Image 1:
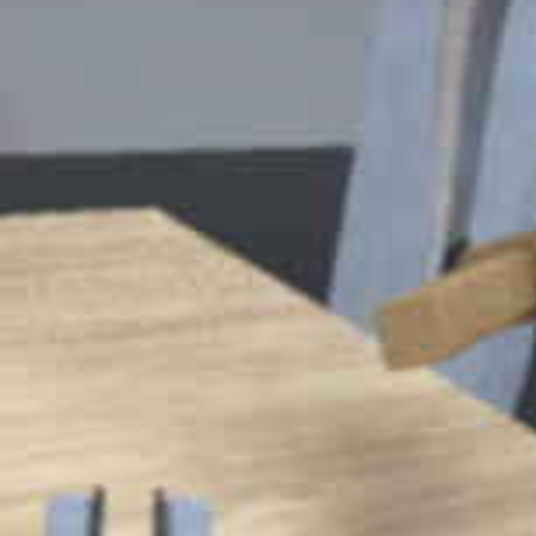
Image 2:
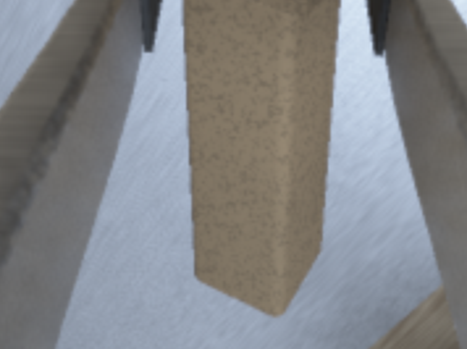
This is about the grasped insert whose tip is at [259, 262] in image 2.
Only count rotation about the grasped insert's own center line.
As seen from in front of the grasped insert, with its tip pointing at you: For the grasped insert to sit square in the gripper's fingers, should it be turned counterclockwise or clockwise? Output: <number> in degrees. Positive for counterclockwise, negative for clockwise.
-28

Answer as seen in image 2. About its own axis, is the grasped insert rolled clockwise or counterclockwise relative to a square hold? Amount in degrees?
Clockwise, 28°

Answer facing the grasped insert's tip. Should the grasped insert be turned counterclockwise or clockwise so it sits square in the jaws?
Clockwise
